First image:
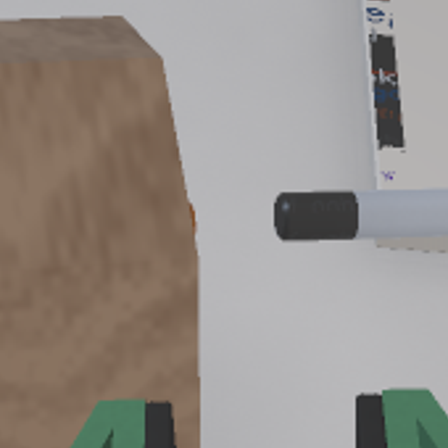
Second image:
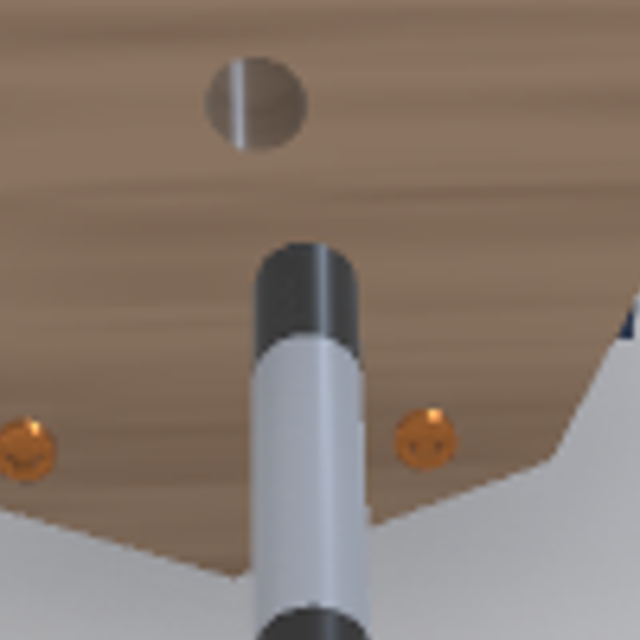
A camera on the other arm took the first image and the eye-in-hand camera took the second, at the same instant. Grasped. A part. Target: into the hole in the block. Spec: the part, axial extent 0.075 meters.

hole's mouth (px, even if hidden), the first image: [143, 230]
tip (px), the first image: [278, 217]
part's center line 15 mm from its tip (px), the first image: [390, 214]
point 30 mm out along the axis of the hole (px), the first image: [376, 215]
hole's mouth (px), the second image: [256, 104]
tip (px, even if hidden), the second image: [305, 282]
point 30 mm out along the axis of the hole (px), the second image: [264, 378]
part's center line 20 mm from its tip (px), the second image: [309, 493]
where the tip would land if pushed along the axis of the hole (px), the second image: [298, 125]
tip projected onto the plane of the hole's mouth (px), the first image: [138, 226]
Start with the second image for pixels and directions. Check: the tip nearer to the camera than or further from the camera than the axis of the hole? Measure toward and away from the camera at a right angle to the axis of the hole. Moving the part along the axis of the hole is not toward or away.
further
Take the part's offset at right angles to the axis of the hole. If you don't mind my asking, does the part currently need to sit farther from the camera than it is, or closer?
closer
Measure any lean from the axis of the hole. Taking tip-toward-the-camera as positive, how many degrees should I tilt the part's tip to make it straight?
-1.9 degrees
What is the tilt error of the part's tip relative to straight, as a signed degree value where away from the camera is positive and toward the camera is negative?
-1.9°
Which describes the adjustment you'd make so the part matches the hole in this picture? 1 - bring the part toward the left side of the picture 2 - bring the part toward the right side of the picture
1
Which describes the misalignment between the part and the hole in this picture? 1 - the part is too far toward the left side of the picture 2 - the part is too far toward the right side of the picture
2
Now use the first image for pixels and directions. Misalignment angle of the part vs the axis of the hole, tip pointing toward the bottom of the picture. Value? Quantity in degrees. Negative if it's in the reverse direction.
-2.0
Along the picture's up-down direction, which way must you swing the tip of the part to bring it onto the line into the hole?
Downward
